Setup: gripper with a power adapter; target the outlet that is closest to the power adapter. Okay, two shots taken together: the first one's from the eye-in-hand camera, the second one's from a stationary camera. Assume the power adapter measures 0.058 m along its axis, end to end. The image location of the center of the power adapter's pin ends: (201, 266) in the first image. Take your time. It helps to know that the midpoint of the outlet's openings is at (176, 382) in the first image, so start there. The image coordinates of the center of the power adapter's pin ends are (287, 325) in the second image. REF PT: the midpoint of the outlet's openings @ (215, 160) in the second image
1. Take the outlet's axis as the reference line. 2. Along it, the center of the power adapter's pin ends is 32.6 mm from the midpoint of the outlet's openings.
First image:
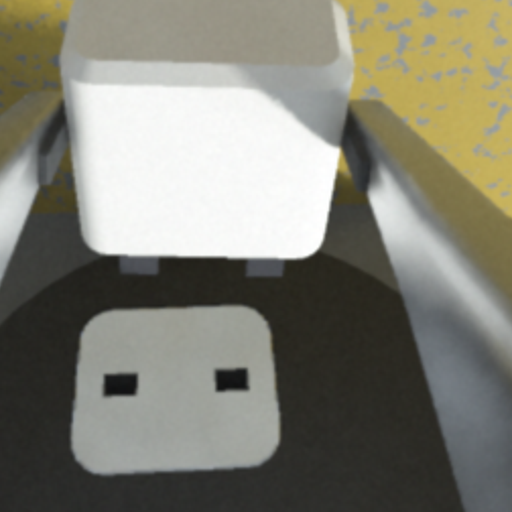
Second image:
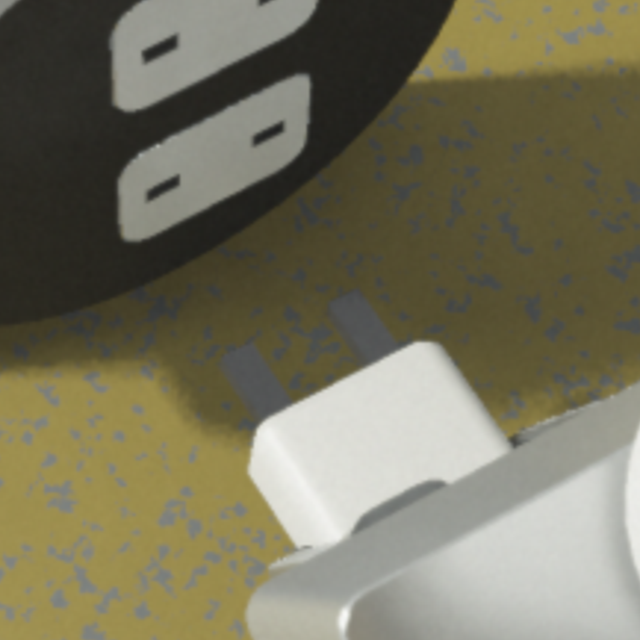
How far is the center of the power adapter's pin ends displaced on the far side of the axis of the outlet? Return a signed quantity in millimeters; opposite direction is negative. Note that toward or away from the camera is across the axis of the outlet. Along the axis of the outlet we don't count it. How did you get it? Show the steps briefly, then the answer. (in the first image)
The first image: leading end at (201, 266), outlet at (176, 382)
The second image: leading end at (287, 325), outlet at (215, 160)
Let g be the gap along the axis, d the offset away from the first image's camera, and s the offset to the right in the first image
s ≈ 4.5 mm
In the first image it looks 18.3 mm out along the axis: 0.42 g + 0.91 d - 0.03 s = 18.3
In the second image it looks 31.0 mm out along the axis: 0.9 g + 0.4 d - 0.14 s = 31.0
Solving: g = 32.9 mm, d = 5.1 mm
Final answer: +5.1
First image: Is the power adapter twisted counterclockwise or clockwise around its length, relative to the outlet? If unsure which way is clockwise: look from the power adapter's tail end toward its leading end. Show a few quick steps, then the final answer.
Across its leading end, its midline runs from (122, 264) to (281, 267)
Matched to the outlet, that would run from (121, 269) to (280, 263)
So it's rolled about 3° clockwise
Final answer: clockwise
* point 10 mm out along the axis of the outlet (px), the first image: (176, 357)
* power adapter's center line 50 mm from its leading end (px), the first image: (207, 67)
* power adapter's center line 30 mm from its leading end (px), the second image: (379, 460)
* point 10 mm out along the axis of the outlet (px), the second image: (244, 202)
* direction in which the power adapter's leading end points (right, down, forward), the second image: [-0.51, -0.78, 0.36]
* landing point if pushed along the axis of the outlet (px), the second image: (193, 186)
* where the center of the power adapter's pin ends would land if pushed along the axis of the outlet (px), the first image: (199, 355)
